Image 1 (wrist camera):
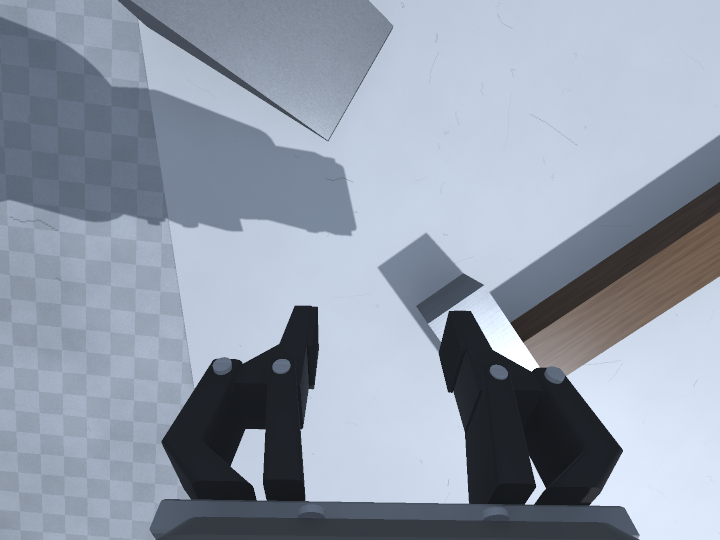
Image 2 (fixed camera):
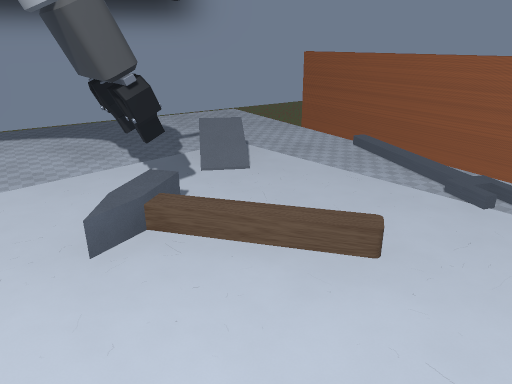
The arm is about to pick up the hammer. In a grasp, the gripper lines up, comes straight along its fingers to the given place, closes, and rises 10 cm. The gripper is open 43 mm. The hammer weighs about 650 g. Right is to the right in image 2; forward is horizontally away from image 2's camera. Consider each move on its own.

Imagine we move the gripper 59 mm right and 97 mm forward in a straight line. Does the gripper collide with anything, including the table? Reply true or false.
false

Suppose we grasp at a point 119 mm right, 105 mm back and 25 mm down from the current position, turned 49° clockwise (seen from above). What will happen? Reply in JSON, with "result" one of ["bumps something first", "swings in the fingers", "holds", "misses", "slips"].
{"result": "misses"}

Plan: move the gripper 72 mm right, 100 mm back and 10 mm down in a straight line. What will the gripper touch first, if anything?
Nothing

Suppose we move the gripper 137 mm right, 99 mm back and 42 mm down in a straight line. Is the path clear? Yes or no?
No

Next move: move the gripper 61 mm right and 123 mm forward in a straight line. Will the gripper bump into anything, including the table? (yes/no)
no
